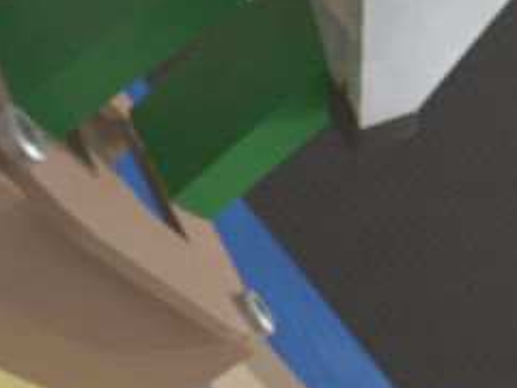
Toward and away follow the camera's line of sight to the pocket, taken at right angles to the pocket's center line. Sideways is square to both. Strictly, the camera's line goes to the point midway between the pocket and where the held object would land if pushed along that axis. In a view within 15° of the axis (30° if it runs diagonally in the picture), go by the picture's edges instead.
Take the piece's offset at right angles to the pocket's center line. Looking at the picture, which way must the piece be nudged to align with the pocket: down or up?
Up
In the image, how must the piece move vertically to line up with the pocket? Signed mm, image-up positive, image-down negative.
+4.2 mm
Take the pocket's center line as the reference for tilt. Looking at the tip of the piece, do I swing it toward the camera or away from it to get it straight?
Toward
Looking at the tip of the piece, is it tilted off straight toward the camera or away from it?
Away
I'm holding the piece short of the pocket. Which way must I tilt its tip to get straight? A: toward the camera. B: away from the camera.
A
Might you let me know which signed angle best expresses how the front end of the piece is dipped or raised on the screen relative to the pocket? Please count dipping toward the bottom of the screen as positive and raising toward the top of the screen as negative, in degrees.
+6°
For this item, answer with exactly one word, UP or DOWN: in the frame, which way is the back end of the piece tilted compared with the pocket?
UP
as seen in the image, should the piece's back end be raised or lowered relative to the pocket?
it should be lowered.
